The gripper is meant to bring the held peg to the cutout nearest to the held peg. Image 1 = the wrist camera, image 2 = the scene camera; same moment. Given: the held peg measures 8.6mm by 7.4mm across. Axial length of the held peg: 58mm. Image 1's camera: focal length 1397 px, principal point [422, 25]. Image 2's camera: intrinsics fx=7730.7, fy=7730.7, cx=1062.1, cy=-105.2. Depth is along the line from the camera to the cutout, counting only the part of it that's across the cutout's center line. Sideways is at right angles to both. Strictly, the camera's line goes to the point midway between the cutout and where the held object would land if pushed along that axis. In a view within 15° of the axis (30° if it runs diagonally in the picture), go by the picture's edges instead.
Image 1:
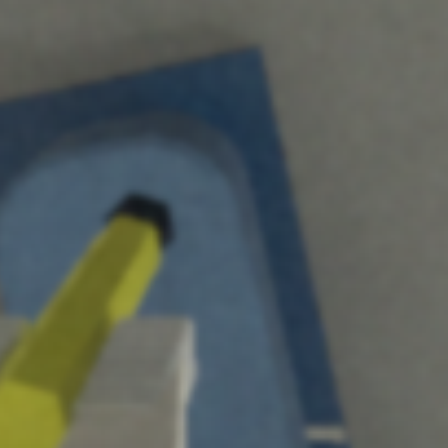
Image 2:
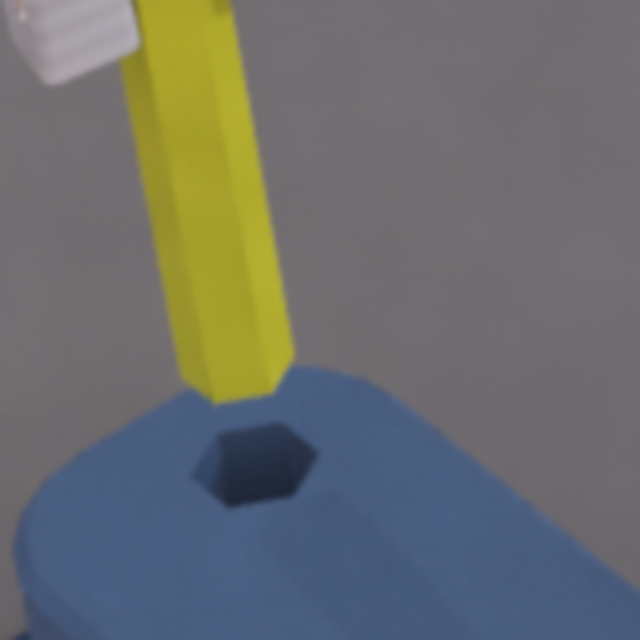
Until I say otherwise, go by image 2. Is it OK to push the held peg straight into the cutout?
Yes. It's lined up and straight, so slide it straight in.
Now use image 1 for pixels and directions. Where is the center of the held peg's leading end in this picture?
[128, 248]
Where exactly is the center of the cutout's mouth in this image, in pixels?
[139, 227]
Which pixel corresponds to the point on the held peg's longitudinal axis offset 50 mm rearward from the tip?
[39, 395]
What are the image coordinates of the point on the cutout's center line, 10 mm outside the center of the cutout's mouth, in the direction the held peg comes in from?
[128, 248]
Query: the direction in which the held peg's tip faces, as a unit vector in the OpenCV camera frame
[-0.05, -0.10, 0.99]
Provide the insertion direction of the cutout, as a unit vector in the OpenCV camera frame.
[-0.05, -0.11, 0.99]
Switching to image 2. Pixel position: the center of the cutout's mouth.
[255, 464]
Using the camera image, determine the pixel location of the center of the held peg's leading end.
[237, 366]
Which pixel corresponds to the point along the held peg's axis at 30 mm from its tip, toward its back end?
[179, 57]
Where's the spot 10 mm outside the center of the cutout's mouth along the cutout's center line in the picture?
[237, 366]
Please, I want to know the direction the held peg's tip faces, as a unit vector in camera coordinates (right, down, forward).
[0.07, 0.78, 0.62]
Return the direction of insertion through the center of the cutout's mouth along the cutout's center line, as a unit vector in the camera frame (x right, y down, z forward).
[0.07, 0.78, 0.62]
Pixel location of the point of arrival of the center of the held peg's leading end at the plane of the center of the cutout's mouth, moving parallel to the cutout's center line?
[255, 465]
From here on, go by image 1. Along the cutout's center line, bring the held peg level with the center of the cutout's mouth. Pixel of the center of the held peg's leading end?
[140, 228]
